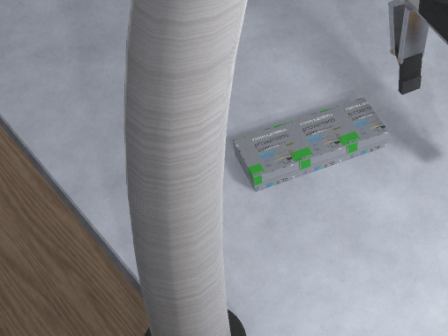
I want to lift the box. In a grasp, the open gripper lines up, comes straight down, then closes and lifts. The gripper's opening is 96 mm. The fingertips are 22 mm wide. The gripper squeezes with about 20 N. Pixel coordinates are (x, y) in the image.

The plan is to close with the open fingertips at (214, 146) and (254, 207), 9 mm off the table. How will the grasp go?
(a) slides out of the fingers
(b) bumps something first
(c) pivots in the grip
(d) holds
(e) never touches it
e
